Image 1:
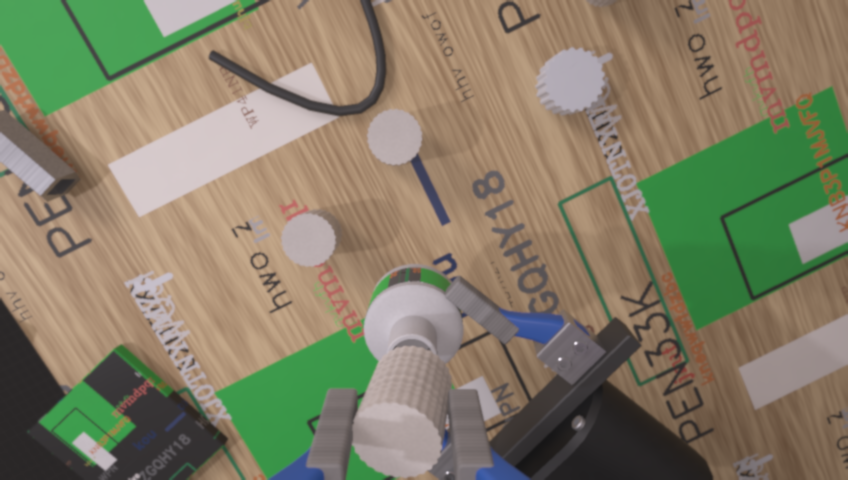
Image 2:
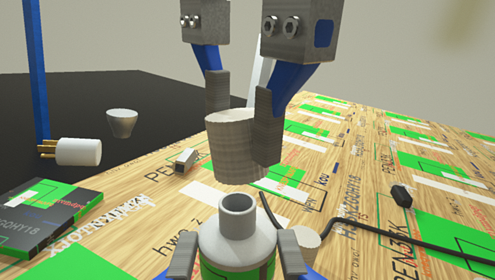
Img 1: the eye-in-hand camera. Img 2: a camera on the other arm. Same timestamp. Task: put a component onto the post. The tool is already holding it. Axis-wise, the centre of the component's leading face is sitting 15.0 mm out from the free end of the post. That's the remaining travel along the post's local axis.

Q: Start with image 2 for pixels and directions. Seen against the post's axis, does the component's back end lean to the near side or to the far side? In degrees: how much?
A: Far side, 5°

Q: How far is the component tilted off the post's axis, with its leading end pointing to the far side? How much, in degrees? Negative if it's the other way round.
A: -5

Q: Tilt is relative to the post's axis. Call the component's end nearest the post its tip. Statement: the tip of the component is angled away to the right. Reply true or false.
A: true

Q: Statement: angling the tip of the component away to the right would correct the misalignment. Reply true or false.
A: false
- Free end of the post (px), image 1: [411, 357]
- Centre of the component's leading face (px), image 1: [413, 379]
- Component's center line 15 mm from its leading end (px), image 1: [403, 413]
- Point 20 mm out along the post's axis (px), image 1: [409, 394]
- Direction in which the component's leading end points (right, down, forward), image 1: [0.16, -0.33, 0.93]
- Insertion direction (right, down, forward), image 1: [0.01, -0.29, 0.96]
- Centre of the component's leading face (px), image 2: [241, 172]
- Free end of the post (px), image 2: [237, 202]
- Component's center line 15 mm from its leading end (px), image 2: [237, 138]
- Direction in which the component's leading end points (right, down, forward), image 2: [0.12, 0.94, 0.31]
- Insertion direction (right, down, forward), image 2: [-0.01, 0.92, 0.39]
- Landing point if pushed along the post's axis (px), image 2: [241, 201]
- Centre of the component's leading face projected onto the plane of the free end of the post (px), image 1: [414, 352]
